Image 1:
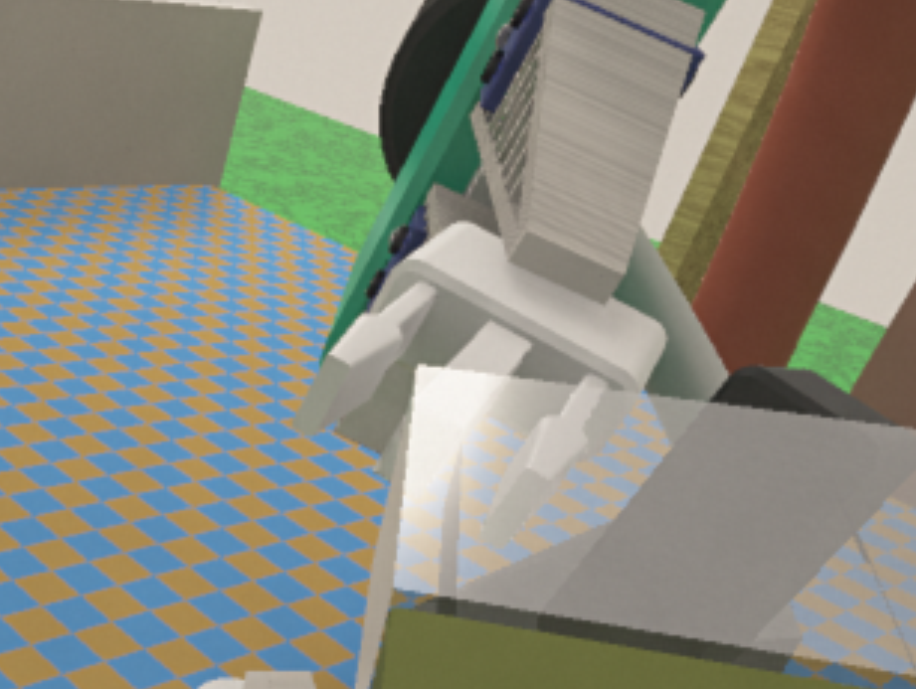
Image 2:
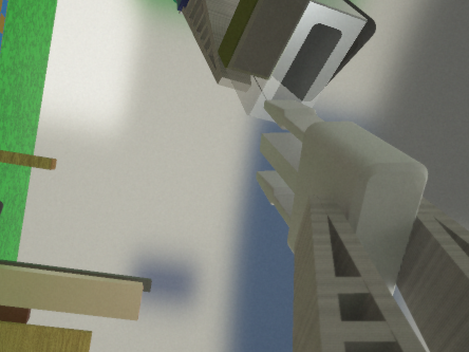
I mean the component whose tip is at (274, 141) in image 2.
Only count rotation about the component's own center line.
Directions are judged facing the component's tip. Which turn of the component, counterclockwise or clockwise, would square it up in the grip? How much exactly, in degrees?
0°
